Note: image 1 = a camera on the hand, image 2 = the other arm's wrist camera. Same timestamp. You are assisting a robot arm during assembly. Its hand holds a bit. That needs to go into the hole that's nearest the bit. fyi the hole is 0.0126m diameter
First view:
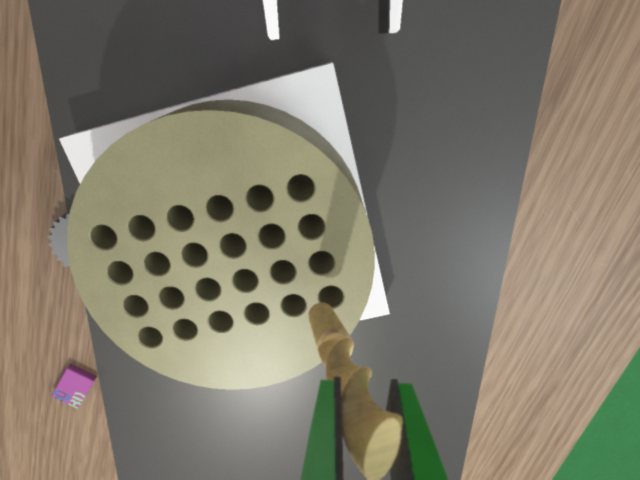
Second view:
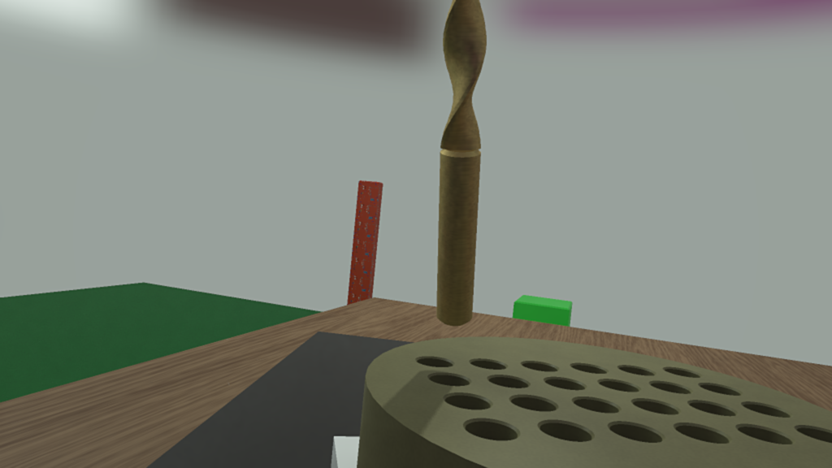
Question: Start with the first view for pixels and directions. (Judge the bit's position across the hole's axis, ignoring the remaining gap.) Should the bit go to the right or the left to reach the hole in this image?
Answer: The right
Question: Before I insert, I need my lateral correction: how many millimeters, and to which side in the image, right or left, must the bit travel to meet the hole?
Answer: 5.2 mm, right
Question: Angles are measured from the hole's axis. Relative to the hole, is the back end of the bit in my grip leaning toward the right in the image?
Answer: Yes
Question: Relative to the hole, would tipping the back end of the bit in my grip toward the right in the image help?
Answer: No
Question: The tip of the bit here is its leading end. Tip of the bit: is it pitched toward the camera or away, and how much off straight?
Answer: Away, 21.2°
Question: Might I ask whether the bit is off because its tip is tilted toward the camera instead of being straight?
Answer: No
